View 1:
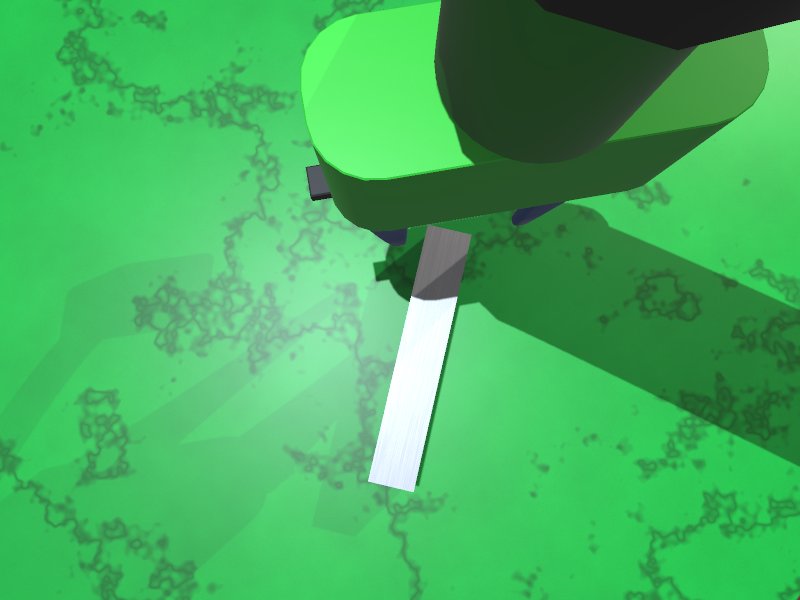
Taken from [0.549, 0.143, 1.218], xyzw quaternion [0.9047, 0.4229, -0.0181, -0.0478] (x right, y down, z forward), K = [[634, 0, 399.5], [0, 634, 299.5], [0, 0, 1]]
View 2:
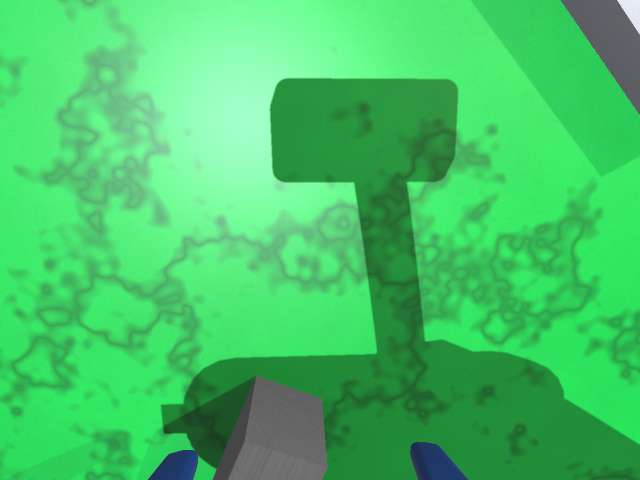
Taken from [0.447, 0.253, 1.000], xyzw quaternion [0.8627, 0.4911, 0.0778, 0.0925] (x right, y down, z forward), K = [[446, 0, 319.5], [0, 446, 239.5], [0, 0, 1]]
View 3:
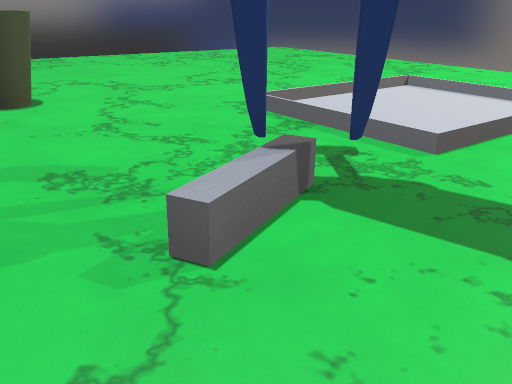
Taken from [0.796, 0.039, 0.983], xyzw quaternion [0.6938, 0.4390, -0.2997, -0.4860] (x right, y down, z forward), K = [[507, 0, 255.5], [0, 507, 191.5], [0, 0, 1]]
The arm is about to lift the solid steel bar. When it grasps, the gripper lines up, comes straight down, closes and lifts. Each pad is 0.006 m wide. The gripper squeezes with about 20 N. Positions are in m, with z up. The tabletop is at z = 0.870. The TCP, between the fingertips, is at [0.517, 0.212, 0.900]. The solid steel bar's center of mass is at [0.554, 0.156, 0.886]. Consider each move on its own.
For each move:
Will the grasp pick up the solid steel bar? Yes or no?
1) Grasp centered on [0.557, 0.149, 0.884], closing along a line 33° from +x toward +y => Yes
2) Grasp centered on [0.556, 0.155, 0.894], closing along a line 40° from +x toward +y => Yes
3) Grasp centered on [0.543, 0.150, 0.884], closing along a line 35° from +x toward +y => Yes
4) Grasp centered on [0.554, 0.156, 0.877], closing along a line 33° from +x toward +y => Yes
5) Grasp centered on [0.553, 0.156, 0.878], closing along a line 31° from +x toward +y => Yes
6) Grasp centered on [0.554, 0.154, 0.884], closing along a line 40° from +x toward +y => Yes
